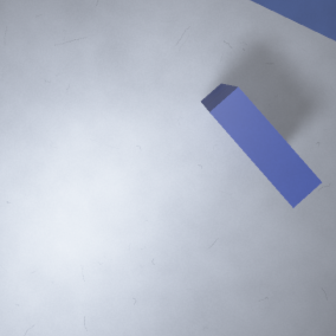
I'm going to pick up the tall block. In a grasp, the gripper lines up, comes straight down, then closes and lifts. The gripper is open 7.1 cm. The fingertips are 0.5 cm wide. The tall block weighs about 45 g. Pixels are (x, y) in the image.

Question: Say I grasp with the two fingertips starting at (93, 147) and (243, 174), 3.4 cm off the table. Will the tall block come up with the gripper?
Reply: No.
